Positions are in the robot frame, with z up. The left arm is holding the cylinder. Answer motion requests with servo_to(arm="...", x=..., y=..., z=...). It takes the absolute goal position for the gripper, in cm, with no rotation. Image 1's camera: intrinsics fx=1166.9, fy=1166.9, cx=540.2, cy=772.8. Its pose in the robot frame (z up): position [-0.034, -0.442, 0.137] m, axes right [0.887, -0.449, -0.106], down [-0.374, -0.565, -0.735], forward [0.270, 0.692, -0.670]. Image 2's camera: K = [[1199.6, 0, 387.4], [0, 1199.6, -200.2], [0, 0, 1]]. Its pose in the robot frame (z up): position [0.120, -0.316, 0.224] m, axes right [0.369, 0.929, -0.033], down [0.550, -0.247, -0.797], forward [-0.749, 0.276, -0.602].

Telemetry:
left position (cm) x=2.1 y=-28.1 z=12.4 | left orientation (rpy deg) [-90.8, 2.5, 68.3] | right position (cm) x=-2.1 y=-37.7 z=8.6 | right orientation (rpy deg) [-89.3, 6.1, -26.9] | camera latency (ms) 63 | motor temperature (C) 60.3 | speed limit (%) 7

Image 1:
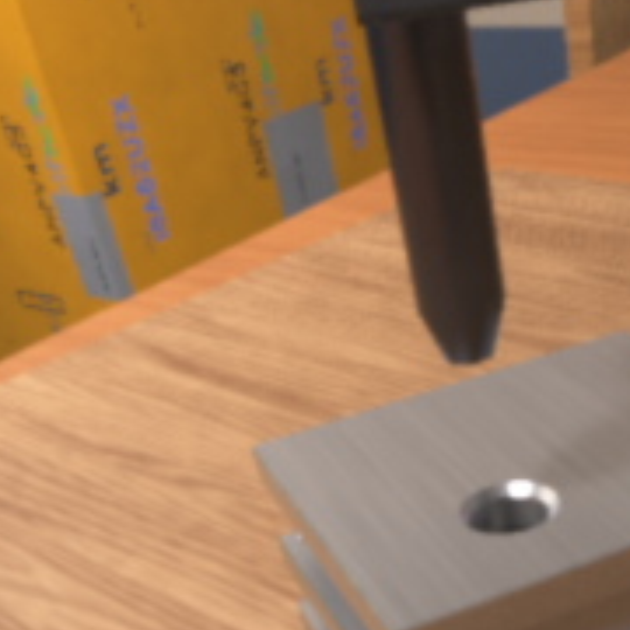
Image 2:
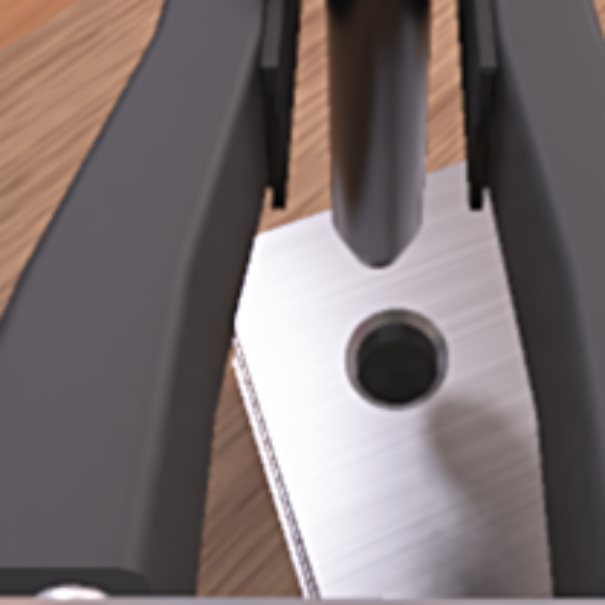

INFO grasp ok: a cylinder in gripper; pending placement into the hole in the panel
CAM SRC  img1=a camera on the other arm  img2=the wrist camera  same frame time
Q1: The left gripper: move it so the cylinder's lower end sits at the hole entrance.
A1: servo_to(arm="left", x=2.4, y=-28.0, z=9.8)
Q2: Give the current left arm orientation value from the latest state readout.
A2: [-90.8, 2.5, 68.3]
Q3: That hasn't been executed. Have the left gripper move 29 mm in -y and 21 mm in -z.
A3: servo_to(arm="left", x=2.1, y=-31.0, z=10.3)
